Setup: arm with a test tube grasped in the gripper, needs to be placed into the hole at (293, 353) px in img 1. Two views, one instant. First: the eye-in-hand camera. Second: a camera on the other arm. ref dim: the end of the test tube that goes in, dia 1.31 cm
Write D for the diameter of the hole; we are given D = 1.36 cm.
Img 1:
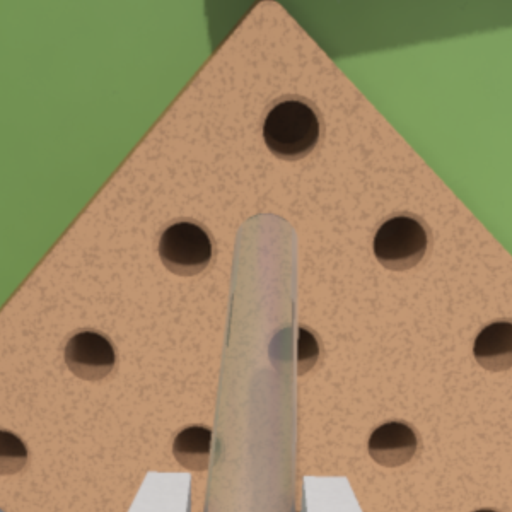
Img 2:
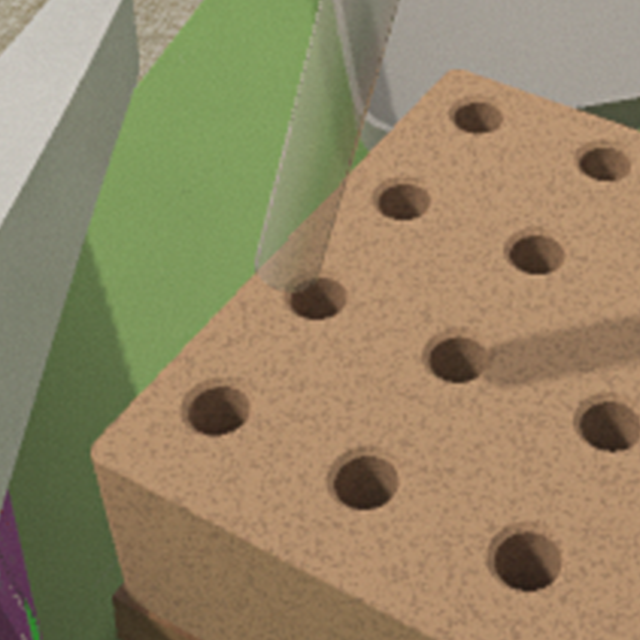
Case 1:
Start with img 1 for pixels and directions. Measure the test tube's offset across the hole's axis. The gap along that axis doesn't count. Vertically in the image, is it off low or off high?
High
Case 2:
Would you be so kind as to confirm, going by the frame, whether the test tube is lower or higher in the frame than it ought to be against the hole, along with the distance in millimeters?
Higher, 36.5 mm
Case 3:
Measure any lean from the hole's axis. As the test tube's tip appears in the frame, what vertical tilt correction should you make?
Tip tilted down
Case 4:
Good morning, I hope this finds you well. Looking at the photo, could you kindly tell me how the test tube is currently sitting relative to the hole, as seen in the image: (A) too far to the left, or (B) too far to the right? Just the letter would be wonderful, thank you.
A
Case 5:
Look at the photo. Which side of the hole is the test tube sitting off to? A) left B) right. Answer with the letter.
A
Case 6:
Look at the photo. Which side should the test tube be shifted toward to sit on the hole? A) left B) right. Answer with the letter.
B
